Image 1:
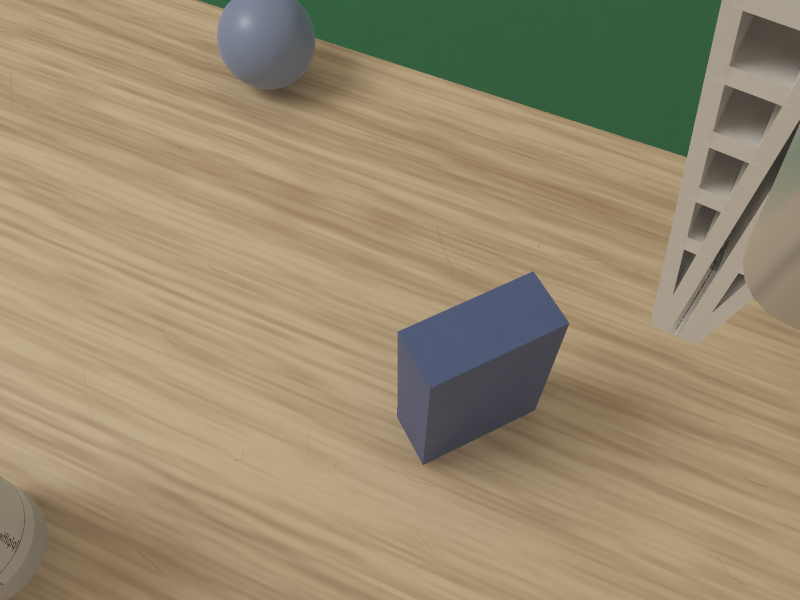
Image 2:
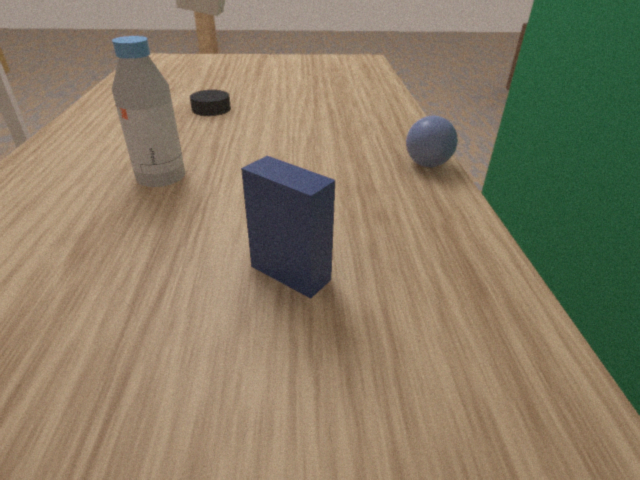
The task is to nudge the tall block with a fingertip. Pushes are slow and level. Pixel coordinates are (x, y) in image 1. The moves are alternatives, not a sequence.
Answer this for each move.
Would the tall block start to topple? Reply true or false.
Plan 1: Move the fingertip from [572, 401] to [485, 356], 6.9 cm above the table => true
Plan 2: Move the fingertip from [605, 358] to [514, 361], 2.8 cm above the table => false
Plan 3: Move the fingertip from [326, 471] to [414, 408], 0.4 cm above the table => false
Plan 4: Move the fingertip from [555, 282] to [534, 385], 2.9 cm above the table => false
